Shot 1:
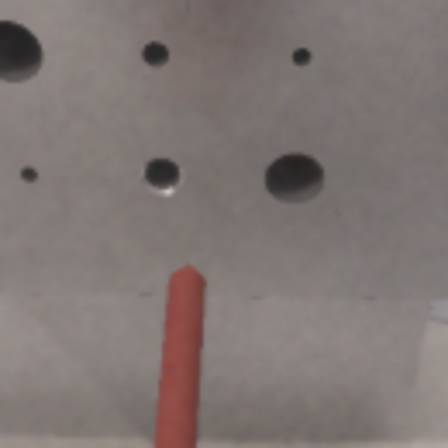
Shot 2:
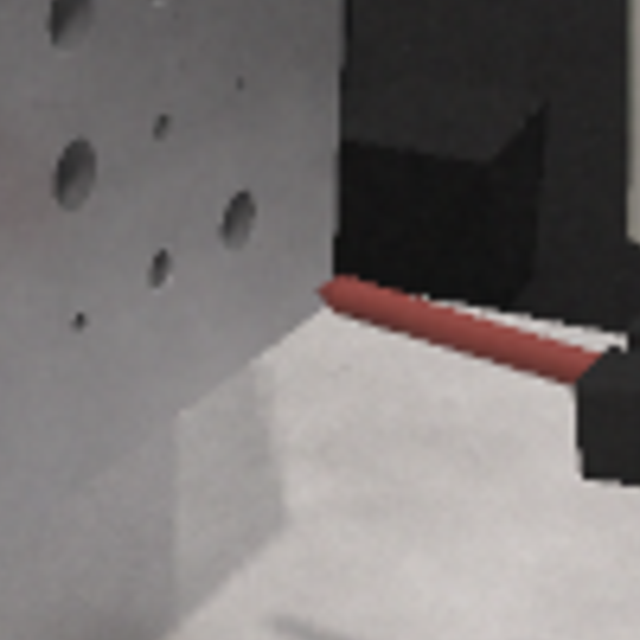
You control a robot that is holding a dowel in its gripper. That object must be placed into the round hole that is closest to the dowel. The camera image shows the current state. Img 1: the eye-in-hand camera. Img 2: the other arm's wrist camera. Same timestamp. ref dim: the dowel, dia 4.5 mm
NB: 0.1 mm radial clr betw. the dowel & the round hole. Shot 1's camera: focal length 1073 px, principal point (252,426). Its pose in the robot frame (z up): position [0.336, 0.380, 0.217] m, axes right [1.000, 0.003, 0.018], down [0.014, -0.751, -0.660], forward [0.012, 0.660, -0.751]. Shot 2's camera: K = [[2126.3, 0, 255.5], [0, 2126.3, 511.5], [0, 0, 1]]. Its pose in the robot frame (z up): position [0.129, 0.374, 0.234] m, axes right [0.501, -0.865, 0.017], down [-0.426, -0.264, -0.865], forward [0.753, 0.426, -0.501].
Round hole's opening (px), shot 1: (162,176)
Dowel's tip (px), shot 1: (188,267)
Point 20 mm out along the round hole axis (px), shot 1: (152,276)
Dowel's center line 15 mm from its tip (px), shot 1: (181,359)
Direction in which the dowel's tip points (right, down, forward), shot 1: [0.01, -0.78, 0.62]
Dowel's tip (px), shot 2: (319,289)
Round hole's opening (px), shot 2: (163,270)
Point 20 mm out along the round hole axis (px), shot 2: (311,308)
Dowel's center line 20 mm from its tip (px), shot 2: (474,336)
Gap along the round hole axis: 18.7 mm
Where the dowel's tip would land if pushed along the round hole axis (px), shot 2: (182,254)
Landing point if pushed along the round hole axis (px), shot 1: (194,174)

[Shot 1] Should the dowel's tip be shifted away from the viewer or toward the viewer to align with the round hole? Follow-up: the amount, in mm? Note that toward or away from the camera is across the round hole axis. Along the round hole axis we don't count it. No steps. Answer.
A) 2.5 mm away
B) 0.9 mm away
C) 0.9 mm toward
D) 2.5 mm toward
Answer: B

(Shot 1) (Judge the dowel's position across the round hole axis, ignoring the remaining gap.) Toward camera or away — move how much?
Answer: 0.9 mm away from the camera.

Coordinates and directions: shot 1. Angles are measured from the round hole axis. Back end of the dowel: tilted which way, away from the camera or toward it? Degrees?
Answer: Away from the camera, 3°

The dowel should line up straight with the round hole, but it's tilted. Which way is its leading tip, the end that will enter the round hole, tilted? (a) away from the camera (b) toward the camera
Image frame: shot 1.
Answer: b

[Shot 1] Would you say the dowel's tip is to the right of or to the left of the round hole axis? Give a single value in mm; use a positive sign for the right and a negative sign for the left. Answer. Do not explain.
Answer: 4.2

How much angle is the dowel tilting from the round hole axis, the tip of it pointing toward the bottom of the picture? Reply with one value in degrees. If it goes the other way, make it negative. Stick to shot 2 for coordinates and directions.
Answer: -3
